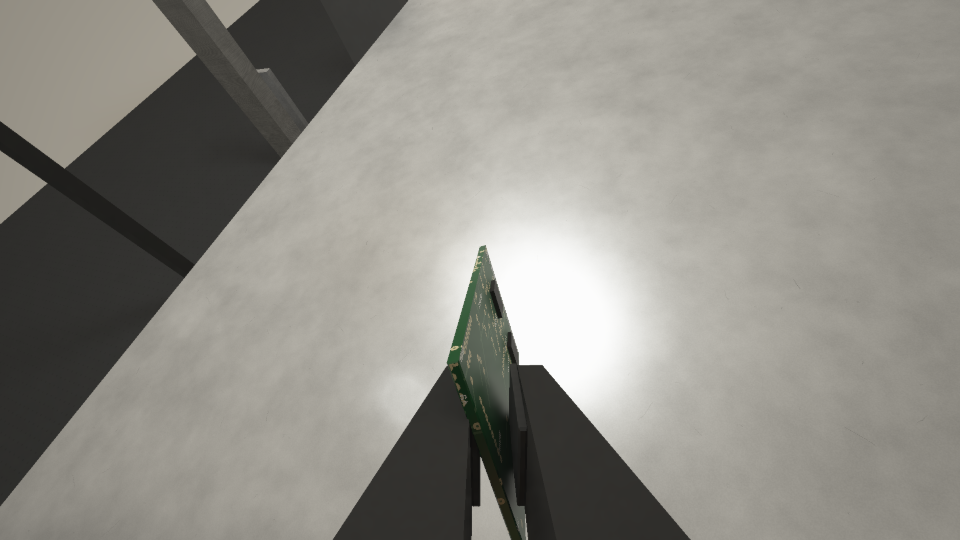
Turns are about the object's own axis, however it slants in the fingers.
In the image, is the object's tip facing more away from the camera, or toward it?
away

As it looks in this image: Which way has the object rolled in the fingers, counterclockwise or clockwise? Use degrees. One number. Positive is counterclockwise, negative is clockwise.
16
